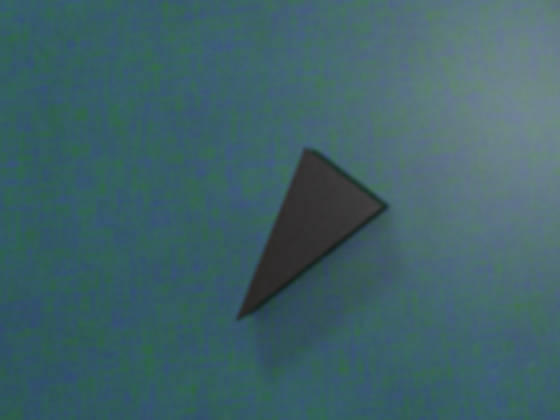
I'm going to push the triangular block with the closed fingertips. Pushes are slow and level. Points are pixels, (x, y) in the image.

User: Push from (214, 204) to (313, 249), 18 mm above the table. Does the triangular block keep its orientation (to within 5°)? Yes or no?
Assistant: No
